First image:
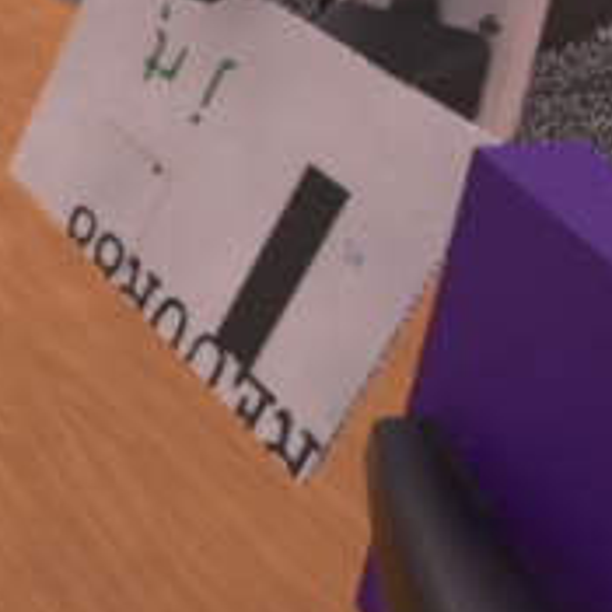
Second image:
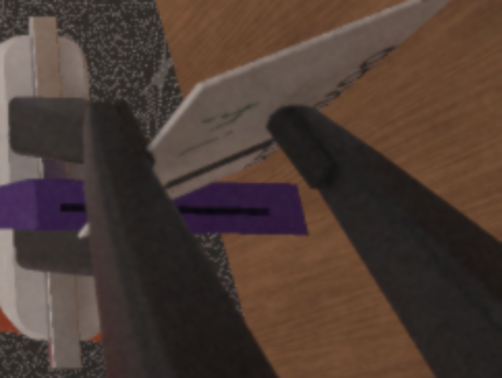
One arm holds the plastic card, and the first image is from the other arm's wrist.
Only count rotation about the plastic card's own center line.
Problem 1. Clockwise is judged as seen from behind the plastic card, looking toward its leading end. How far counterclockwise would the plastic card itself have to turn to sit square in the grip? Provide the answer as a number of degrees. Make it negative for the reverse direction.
-20.4

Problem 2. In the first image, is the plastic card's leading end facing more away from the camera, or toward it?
toward

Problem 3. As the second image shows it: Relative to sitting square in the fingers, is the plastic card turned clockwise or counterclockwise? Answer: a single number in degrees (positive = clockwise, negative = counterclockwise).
-20.4
